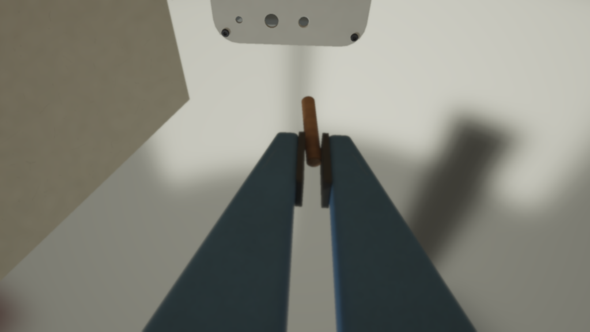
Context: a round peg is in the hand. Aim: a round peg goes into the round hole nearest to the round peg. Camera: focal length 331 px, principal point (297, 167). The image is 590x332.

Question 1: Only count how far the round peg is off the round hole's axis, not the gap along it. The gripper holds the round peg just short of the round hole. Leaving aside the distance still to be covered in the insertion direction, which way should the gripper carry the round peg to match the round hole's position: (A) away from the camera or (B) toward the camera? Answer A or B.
A

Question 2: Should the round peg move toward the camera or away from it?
away

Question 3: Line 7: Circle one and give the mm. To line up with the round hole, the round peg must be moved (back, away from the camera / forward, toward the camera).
Back, away from the camera, 1 mm

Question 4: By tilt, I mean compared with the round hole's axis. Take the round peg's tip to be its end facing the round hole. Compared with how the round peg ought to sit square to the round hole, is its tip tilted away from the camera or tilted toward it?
Toward it

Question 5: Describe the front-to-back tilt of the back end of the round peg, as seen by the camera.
Leaning away from the camera

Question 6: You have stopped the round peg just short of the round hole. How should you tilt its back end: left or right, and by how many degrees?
Left, 2°
